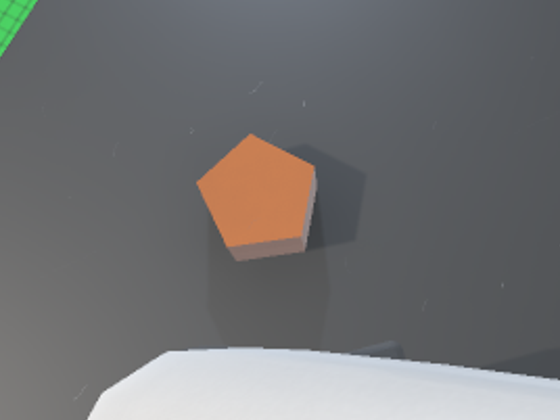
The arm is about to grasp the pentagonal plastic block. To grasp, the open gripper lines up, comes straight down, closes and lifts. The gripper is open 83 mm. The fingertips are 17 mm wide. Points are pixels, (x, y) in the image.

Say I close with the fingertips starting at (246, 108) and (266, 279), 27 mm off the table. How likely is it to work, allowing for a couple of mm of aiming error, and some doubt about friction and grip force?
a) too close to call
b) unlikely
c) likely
c
